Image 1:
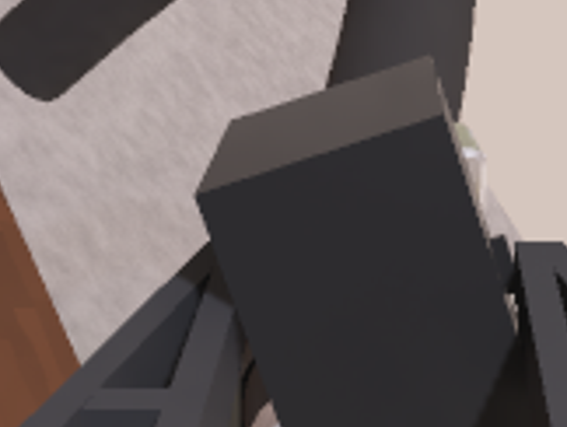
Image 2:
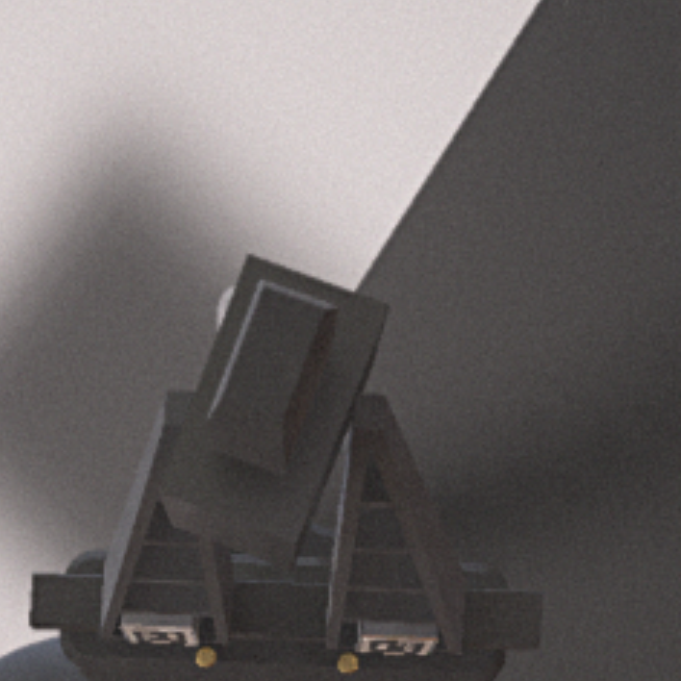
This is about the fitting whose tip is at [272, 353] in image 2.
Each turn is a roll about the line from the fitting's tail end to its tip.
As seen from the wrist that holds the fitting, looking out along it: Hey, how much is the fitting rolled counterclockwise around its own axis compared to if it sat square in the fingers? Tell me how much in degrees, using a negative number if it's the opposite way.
18.2
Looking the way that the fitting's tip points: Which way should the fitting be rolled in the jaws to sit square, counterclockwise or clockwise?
Clockwise
